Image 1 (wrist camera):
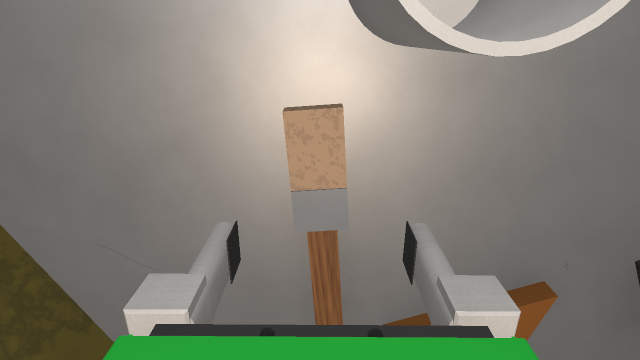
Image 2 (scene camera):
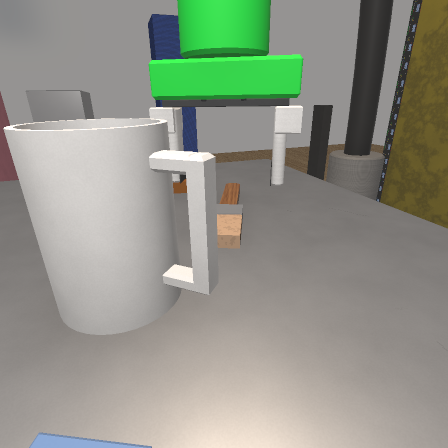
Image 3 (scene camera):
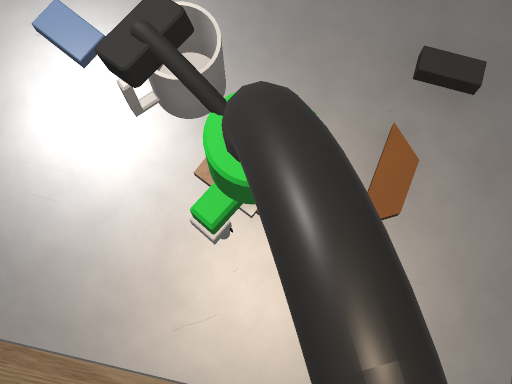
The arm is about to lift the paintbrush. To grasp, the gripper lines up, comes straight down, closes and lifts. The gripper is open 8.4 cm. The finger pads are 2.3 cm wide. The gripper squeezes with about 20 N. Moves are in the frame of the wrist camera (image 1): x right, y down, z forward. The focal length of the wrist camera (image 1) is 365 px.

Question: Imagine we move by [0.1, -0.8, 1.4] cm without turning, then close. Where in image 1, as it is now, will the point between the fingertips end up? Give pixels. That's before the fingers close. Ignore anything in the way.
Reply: [322, 221]

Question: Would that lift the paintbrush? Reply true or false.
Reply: false
